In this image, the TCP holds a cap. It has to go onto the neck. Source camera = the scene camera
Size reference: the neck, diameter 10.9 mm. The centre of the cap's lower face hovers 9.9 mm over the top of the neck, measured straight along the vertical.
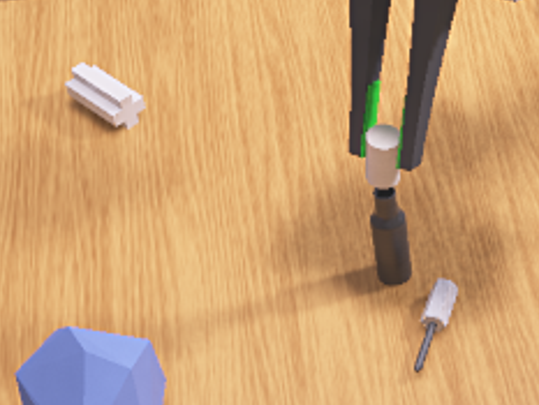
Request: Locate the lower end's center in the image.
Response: (383, 176)
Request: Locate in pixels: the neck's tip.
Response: (384, 191)
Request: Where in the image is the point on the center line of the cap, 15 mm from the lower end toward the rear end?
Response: (383, 154)
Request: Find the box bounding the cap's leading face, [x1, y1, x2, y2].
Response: [366, 164, 400, 189]
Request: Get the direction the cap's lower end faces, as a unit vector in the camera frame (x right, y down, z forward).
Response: [-0.13, 0.64, 0.76]
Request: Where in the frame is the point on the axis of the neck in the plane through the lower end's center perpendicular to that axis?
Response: (382, 176)
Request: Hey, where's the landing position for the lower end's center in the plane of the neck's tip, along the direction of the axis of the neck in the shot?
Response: (385, 191)
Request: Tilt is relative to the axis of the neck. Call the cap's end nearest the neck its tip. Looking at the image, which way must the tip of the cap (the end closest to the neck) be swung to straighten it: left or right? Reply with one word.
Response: right
